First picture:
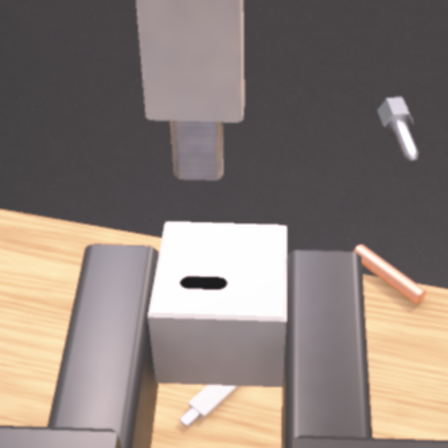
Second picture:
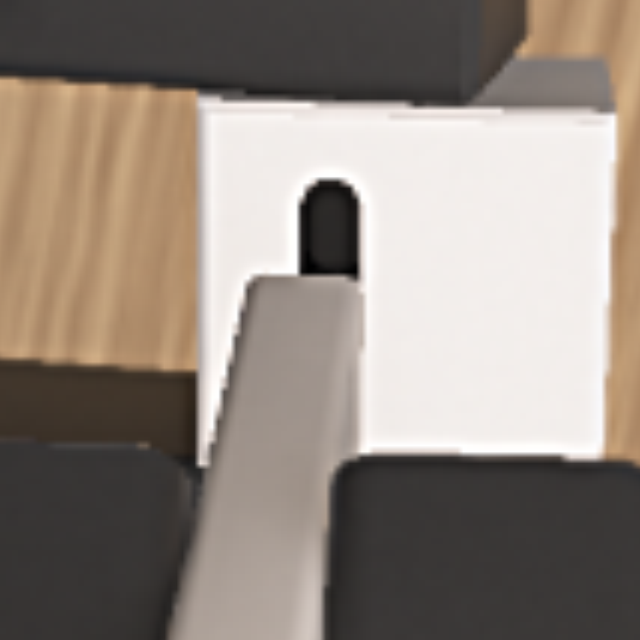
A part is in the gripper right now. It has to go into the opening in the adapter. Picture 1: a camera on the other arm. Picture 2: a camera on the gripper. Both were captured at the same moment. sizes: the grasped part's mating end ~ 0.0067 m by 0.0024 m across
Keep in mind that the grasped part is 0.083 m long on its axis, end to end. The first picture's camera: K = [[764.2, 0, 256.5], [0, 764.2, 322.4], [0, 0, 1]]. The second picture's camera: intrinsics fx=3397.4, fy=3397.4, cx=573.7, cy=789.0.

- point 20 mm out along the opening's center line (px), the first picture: [198, 174]

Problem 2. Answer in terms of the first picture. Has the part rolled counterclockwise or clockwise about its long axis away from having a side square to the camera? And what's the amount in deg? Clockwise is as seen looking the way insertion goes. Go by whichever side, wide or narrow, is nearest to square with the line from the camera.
clockwise, 6 degrees
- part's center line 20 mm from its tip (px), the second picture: [292, 468]
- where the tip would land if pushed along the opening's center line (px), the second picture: [330, 247]
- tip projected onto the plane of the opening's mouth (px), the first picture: [203, 282]
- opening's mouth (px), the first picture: [203, 282]
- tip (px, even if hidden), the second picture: [313, 345]
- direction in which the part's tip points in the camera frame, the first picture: [-0.02, 0.70, 0.71]
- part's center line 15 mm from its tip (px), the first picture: [193, 72]
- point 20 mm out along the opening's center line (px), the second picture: [313, 345]

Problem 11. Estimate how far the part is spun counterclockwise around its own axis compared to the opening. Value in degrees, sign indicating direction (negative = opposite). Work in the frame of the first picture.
0

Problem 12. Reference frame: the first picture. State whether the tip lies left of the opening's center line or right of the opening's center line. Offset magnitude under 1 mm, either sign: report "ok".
ok
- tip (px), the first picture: [198, 174]
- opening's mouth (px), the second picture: [330, 247]
